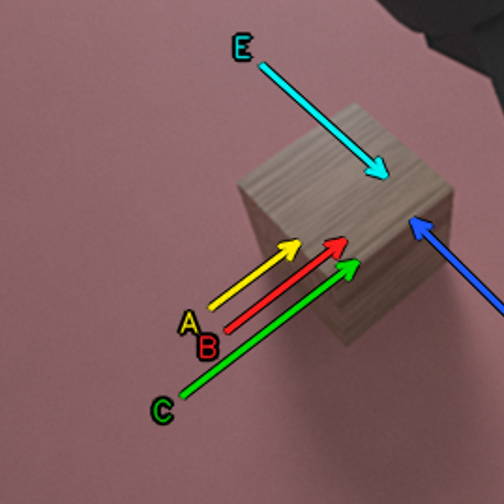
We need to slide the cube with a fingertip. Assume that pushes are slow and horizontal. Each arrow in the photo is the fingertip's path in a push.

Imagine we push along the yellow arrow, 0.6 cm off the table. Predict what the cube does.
It slides, and turns clockwise by about 25° (seen from above).
